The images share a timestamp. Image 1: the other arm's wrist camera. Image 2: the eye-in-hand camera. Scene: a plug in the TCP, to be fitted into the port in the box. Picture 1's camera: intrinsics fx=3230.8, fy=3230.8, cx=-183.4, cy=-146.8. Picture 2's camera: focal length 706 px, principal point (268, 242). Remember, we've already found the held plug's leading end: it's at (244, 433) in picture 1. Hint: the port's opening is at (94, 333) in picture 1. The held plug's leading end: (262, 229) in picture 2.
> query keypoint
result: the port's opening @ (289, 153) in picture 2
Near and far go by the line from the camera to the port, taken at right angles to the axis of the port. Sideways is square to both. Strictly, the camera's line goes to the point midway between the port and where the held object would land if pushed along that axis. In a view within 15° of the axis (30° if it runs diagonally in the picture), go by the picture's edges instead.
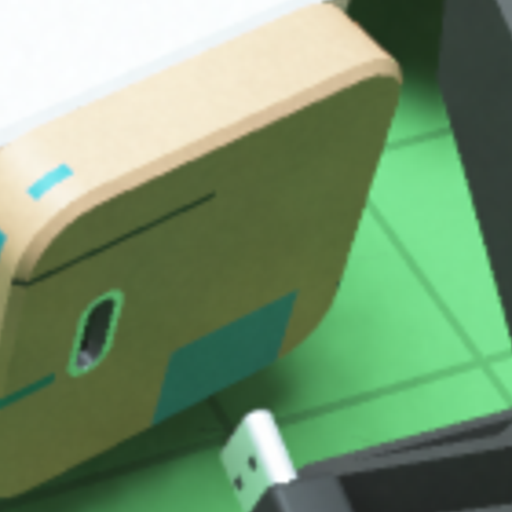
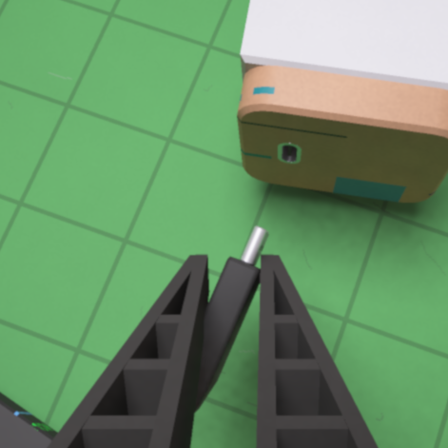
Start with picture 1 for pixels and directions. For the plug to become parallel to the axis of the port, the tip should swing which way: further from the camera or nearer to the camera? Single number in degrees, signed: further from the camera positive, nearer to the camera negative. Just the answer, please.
+2

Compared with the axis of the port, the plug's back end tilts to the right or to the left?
Left

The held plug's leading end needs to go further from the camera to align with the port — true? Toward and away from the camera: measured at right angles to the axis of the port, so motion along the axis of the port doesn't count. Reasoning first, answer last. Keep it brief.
Picture 1: tip at (244, 433), port at (94, 333)
Picture 2: tip at (262, 229), port at (289, 153)
Let g be the gap along the axis, d the offset away from picture 1's camera, and s the offset to the right in picture 1
s ≈ 3.6 mm
In picture 1 it looks 13.9 mm out along the axis: 0.9 g + 0.43 d = 13.9
In picture 2 it looks -2.7 mm across the axis (right is positive): 0.59 d + 0.81 s = -2.7
Solving: g = 20.0 mm, d = -9.5 mm
=> Yes

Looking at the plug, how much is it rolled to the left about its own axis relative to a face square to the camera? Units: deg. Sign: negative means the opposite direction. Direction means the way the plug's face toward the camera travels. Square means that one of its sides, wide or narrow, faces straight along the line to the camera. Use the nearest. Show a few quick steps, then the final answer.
Across its tip, its midline runs from (230, 436) to (257, 430)
Square to the camera, that would run from (229, 438) to (258, 427)
So it's rolled about 27° to the right
=> -27

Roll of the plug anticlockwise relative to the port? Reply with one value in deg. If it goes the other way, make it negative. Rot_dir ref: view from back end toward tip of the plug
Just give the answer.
0
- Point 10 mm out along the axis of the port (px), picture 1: (167, 413)
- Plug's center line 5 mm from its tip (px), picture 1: (267, 488)
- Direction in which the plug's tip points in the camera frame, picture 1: [-0.30, -0.80, 0.52]
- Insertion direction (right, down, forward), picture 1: [-0.57, -0.59, 0.57]
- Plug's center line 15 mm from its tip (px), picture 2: (230, 302)
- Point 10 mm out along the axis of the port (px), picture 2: (282, 198)
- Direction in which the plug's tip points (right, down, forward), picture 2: [0.40, -0.92, 0.03]
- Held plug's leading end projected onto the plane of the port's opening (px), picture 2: (278, 132)
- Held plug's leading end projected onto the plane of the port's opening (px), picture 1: (92, 268)

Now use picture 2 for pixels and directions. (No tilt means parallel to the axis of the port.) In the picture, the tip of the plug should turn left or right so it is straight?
left

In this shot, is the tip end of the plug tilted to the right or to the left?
It's tilted to the right.

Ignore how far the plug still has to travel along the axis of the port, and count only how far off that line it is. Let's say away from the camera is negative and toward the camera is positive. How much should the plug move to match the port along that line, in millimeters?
-9.7 mm

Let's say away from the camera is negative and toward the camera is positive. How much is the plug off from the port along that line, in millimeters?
+9.7 mm
